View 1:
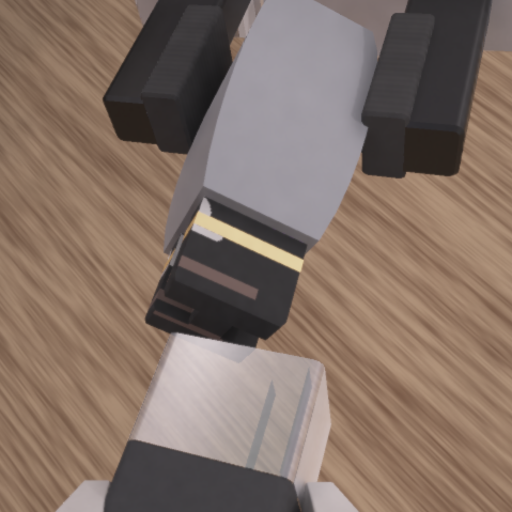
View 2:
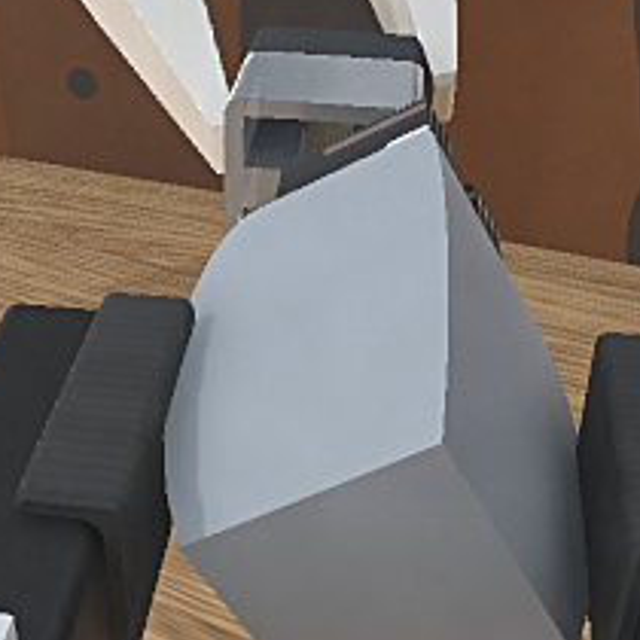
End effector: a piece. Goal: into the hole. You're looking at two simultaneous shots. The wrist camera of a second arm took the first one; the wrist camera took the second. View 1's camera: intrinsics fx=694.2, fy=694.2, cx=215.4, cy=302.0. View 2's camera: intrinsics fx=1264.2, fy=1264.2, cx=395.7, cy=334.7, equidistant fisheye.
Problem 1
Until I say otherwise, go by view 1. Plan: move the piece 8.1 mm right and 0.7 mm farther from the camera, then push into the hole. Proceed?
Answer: Not yet. Turn the piece 31° clockwise, as seen from its back end. Then make that move, and slide it straight in.

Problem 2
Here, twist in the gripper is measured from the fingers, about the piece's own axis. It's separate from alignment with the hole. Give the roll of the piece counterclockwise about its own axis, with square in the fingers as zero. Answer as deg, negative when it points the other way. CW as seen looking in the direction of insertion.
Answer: +31
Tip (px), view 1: (209,325)
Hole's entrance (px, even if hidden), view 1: (253,382)
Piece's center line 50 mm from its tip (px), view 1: (291,79)
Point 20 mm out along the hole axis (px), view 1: (291,263)
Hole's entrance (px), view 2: (319,192)
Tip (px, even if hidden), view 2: (390,193)
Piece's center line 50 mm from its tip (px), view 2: (385,523)
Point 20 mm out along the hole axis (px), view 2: (300,288)
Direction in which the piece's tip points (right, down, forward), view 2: [0.00, -0.53, 0.85]
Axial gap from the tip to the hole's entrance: 5.6 mm
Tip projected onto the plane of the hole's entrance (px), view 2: (392,170)
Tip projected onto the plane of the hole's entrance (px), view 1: (197,360)

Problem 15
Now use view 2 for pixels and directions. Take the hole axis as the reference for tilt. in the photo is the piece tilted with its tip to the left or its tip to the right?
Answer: left

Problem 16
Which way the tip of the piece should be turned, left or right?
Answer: It should be turned to the right.
